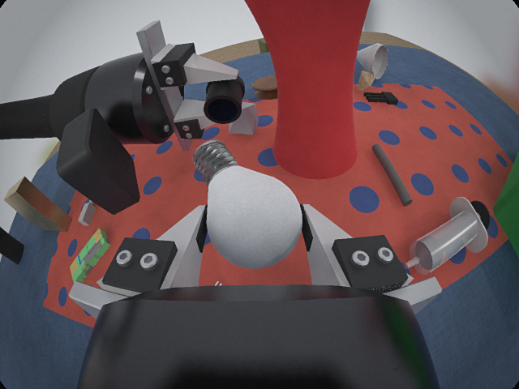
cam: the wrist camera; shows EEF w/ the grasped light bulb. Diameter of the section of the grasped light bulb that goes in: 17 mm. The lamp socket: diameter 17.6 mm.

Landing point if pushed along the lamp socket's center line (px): (215,106)
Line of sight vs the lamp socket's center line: 40 deg

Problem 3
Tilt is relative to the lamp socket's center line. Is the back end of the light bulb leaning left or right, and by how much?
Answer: Right, 32°

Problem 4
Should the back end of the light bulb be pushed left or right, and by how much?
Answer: Left, 32°
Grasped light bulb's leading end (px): (208,152)
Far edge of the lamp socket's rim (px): (220,121)

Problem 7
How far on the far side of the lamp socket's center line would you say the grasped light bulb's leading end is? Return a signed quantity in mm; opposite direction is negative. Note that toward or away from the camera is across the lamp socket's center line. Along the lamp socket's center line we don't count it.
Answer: -2

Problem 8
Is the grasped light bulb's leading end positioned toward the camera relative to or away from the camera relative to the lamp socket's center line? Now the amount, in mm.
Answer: 2 mm toward
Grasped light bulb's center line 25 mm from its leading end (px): (235,194)
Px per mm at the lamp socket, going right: 1.7
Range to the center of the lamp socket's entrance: 11.9 cm
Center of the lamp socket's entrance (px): (222,110)

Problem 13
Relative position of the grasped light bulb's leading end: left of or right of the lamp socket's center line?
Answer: Left

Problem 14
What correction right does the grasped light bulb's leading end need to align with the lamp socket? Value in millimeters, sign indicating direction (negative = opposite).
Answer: 4
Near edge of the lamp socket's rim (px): (224,98)
